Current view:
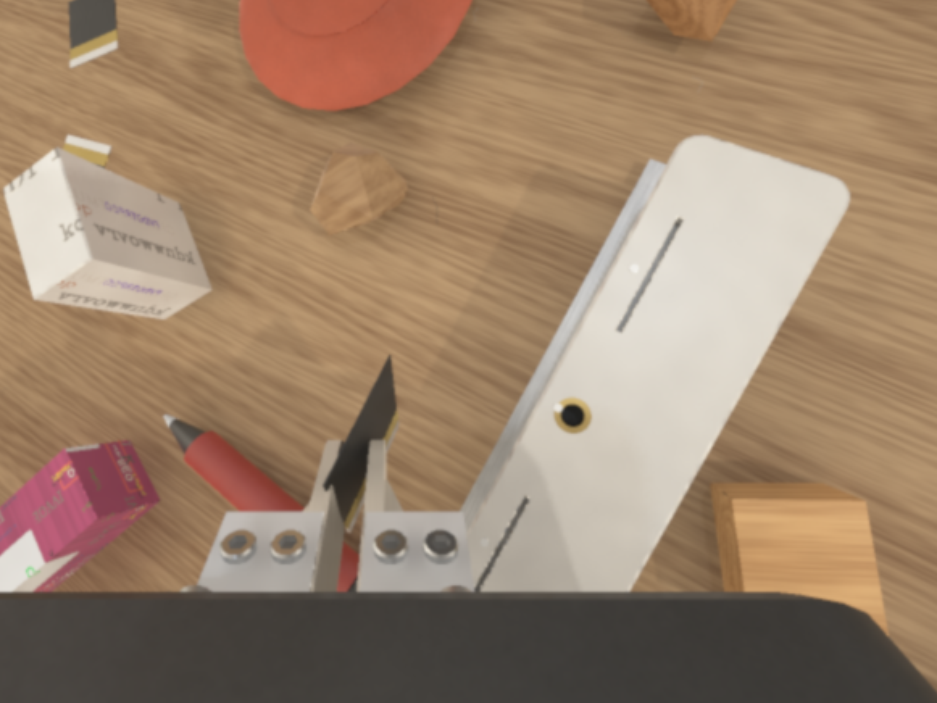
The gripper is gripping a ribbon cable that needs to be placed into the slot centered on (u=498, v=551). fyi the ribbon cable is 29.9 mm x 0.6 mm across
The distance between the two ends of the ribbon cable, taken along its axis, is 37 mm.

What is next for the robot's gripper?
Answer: Swing the ribbon cable's rear end 13.7 deg left and 27.8 deg toward the bottom of the picture, pivoting on its leading end. Twist it 10.9 deg clockwise, as seen from its rear end. Shift the ribbon cable 29.8 mm right and 18.0 mm toward the bottom of the picture. Then guide it straight in.
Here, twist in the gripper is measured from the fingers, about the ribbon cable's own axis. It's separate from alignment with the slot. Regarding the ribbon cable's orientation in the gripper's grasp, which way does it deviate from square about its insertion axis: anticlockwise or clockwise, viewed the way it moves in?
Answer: Clockwise
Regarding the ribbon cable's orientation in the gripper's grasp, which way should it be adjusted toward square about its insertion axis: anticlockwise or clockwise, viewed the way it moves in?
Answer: Anticlockwise
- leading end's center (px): [375, 475]
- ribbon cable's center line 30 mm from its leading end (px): [362, 429]
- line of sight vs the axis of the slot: 19.1 deg
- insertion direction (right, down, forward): [0.31, 0.10, 0.94]
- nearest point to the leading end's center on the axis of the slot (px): [493, 561]
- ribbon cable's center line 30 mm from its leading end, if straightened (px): [321, 501]
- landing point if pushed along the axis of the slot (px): [385, 470]
